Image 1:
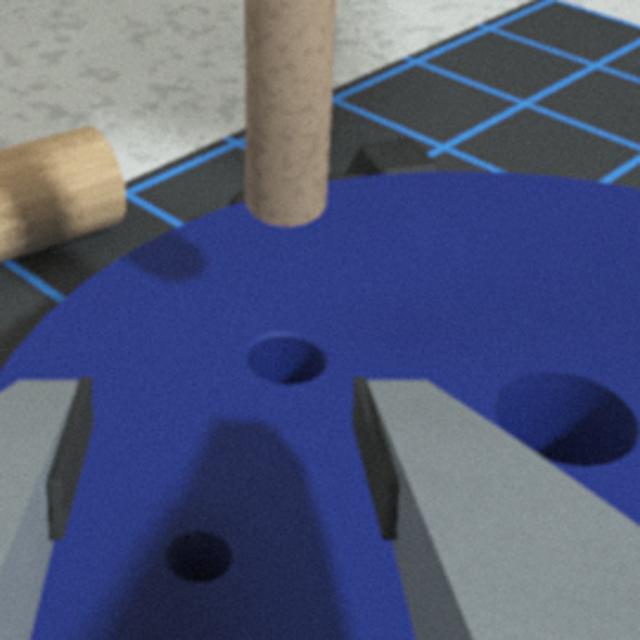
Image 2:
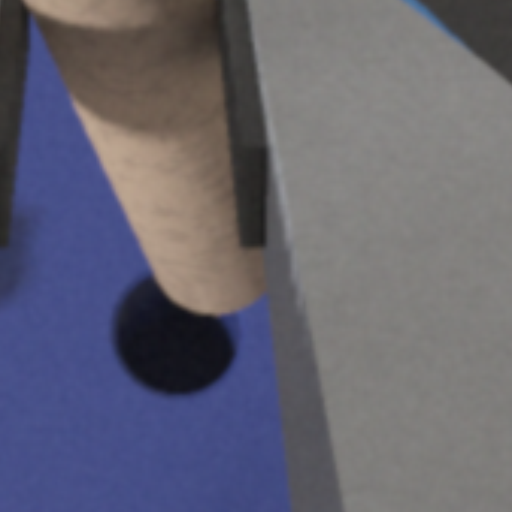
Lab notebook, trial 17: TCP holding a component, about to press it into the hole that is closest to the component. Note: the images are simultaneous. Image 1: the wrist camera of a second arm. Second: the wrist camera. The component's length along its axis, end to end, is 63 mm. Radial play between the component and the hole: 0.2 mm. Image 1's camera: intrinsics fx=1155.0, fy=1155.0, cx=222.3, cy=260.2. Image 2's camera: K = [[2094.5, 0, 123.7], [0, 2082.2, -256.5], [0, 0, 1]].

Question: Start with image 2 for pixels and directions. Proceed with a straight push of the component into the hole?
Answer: Not yet. Tilt the component's upper end 8 degrees right and 3 degrees down in the image, pivoting on its bottom. Move the component 2.2 mm left and 1.0 mm down in the image. Then guide it straight in.
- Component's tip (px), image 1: (285, 200)
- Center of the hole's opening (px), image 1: (286, 357)
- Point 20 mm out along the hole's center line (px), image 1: (295, 224)
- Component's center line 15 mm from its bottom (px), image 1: (288, 94)
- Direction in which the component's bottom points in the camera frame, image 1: [0.02, 0.74, 0.68]
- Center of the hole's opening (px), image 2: (178, 329)
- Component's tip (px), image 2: (216, 247)
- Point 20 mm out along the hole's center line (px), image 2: (184, 268)
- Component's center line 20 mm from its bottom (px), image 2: (181, 153)
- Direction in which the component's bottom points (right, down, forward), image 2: [0.15, 0.50, 0.85]
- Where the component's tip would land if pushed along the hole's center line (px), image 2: (205, 316)
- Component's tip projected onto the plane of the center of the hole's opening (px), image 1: (277, 346)

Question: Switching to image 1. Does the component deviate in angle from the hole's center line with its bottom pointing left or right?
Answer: Right

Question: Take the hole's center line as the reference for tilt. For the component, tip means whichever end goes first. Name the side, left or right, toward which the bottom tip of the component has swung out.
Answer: right

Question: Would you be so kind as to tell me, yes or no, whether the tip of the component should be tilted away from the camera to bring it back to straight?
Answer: No

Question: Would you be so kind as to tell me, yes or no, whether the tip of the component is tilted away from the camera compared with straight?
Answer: Yes
